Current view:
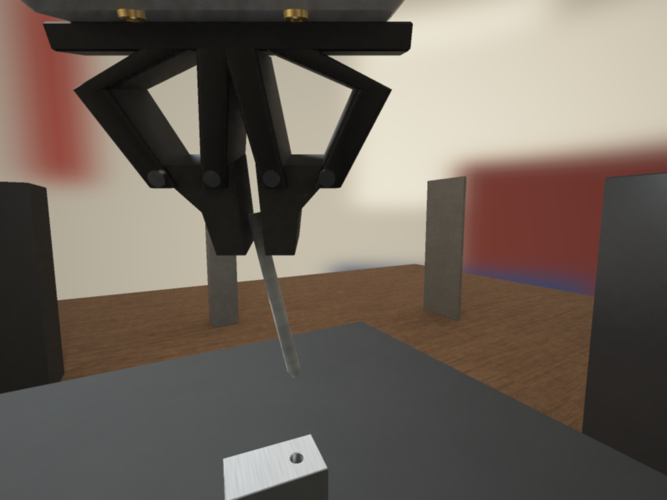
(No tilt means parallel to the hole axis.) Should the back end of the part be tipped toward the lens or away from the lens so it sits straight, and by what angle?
Away from the lens, 3.2°
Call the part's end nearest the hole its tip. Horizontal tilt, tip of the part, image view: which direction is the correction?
Left
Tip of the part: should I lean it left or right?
Left.
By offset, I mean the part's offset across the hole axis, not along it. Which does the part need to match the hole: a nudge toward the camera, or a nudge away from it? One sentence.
It needs a nudge away from the camera.
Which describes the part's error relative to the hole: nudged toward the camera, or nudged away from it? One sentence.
It's nudged toward the camera.
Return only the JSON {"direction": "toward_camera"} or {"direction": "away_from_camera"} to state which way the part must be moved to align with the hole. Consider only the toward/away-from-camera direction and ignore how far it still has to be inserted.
{"direction": "away_from_camera"}
